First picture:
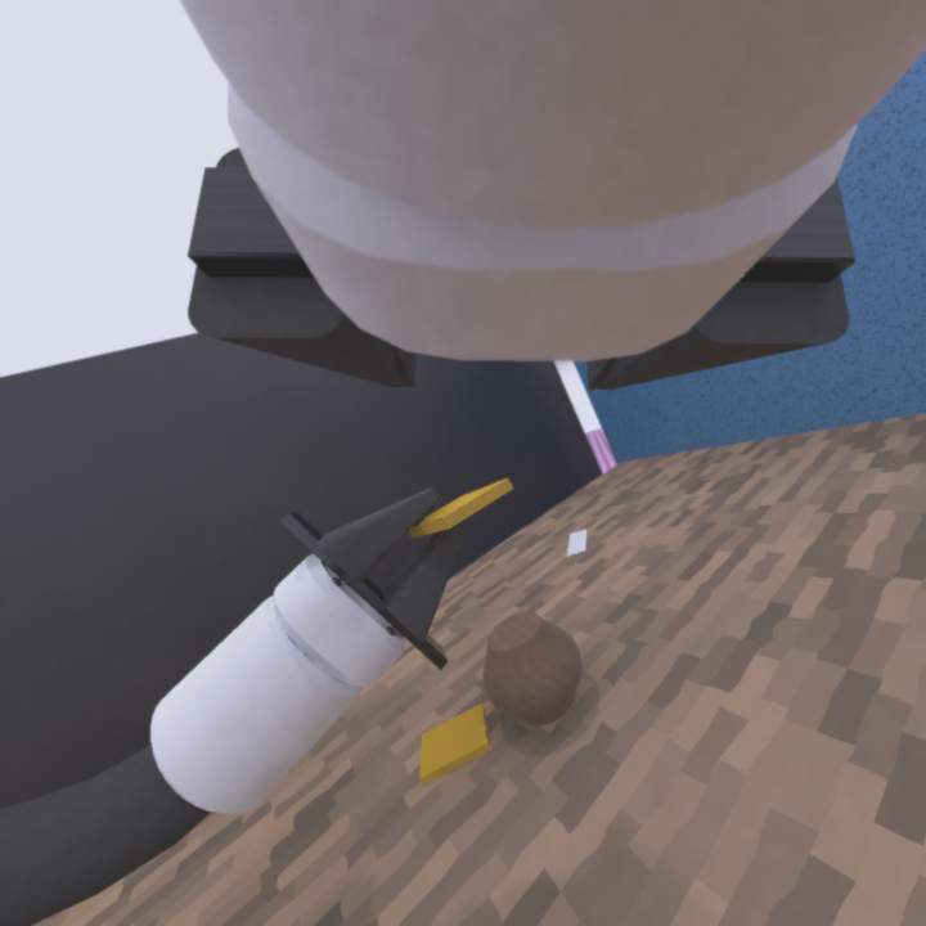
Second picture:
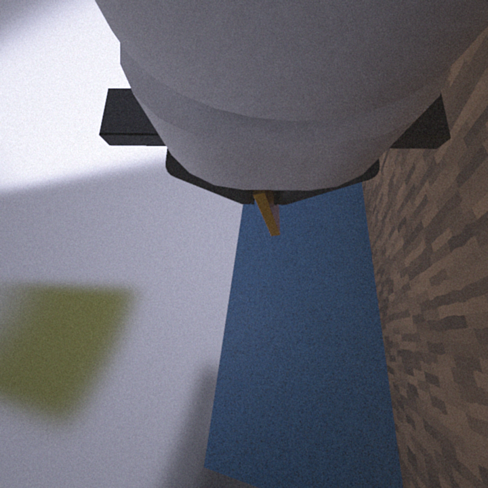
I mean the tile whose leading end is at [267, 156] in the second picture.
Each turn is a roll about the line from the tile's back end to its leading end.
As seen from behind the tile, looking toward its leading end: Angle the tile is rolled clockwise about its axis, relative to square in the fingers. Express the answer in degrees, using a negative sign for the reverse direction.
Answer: -17.2
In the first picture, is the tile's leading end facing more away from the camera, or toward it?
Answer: toward
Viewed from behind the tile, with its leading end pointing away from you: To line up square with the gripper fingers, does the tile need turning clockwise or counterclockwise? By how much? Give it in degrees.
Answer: clockwise, 17.2°
